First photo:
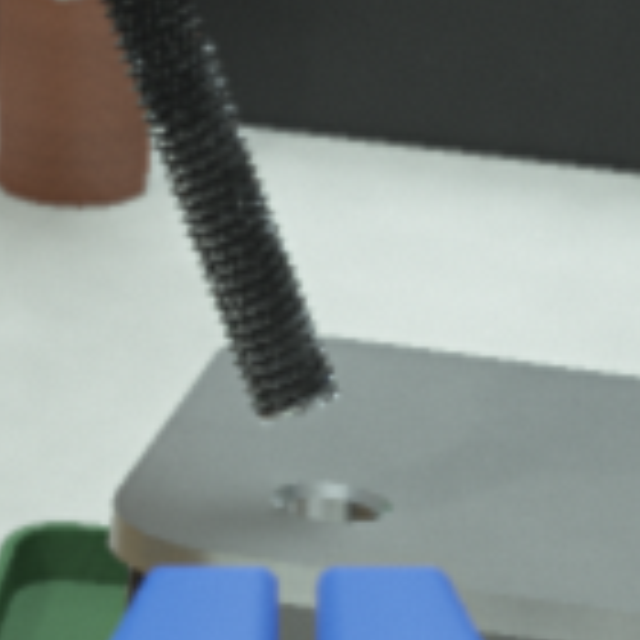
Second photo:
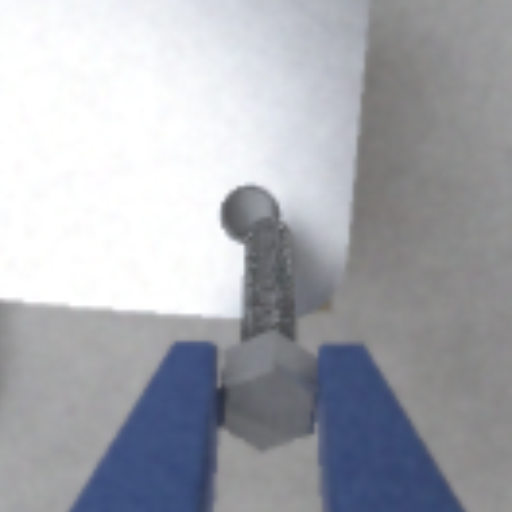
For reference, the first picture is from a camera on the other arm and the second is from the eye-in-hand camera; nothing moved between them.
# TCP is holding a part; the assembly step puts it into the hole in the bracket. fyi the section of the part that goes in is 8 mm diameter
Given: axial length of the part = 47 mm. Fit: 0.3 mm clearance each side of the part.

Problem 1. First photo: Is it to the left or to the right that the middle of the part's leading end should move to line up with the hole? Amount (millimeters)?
Right, 3.7 mm
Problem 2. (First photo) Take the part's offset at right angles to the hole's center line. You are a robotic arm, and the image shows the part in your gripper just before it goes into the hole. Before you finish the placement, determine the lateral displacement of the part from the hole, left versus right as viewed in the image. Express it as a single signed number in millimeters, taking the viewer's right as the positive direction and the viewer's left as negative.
-3.7 mm
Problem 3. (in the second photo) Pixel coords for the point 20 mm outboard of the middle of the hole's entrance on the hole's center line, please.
[249, 217]
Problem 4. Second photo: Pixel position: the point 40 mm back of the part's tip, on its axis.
[268, 378]
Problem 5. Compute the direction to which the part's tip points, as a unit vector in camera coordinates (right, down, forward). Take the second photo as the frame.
[0.01, -0.44, 0.90]
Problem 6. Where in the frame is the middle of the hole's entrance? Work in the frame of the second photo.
[249, 215]
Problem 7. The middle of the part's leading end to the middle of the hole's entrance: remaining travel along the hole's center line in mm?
9.3 mm
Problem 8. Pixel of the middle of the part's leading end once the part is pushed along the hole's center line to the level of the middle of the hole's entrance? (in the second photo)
[267, 235]
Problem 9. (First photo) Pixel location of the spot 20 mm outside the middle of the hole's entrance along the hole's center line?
[354, 278]
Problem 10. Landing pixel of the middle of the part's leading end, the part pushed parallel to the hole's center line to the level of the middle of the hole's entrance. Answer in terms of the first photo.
[288, 508]
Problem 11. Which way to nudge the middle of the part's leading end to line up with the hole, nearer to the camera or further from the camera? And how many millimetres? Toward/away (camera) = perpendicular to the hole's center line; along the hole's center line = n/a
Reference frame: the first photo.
Further, 3.1 mm
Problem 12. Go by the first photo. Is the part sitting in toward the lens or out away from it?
in
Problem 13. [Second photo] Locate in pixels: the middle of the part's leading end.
[268, 237]
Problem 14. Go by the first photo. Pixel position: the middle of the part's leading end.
[299, 405]
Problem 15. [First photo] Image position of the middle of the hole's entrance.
[331, 502]
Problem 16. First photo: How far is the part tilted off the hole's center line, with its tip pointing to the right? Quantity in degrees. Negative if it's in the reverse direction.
+26
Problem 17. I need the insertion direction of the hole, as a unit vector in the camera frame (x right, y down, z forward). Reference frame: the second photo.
[-0.01, -0.01, 1.00]
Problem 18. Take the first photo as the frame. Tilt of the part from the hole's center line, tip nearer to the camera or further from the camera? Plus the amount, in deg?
Nearer, 2°
